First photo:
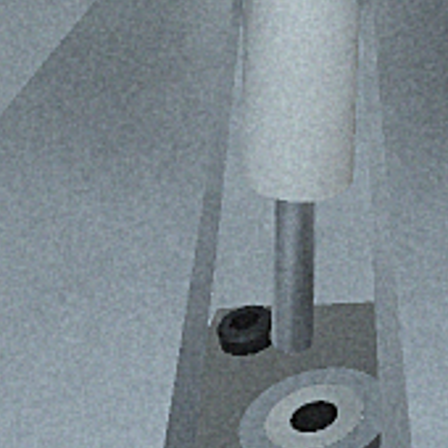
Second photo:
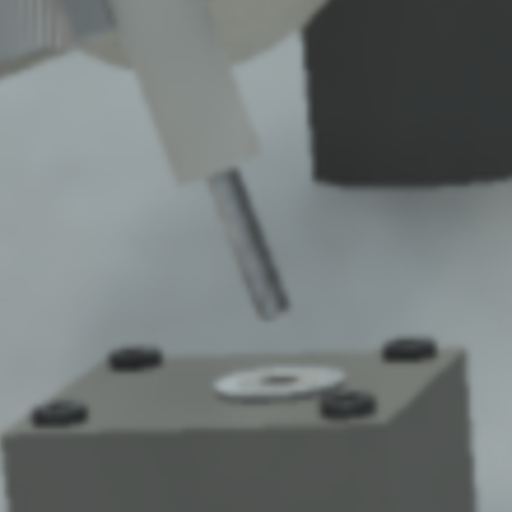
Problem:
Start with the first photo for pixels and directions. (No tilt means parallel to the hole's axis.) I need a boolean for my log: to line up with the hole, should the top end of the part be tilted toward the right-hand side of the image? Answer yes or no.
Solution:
no
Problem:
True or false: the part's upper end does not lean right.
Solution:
false
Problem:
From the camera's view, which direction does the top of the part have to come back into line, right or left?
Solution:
Left
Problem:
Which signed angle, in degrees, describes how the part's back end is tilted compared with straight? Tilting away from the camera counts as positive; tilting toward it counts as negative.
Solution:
-4°
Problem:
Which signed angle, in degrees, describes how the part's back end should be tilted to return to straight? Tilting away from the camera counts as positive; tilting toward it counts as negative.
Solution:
+4°
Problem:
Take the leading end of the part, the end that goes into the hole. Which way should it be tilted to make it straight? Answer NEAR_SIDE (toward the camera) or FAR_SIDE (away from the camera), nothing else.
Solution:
NEAR_SIDE
